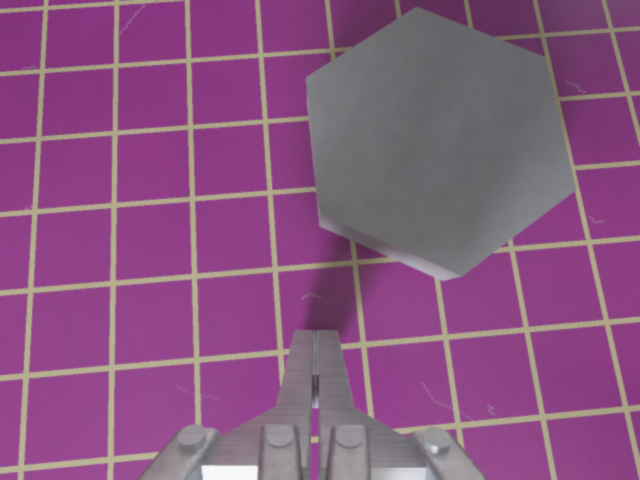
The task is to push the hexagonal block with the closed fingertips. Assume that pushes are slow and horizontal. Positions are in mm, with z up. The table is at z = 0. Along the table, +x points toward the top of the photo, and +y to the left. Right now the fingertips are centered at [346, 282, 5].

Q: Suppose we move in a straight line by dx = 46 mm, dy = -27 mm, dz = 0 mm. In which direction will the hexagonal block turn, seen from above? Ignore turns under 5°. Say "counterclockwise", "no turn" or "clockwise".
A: no turn

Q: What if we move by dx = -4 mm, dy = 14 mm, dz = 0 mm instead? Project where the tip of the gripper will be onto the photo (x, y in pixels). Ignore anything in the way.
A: [266, 360]

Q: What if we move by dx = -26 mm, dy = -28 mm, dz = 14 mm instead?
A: [436, 469]

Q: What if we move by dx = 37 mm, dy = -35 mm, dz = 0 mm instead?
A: [435, 214]

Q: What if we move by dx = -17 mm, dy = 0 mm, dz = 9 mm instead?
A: [315, 420]

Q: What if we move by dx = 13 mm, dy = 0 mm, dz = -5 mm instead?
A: [316, 299]
